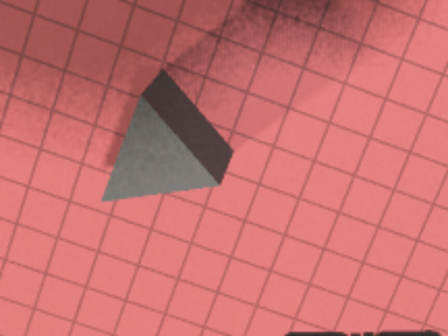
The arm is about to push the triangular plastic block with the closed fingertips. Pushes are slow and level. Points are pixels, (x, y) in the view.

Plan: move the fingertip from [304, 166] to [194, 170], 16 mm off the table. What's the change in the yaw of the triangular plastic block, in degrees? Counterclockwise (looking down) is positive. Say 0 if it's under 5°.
-35

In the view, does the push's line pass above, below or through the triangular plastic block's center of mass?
Below it

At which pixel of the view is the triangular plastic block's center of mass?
[164, 144]

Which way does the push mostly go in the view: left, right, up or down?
left
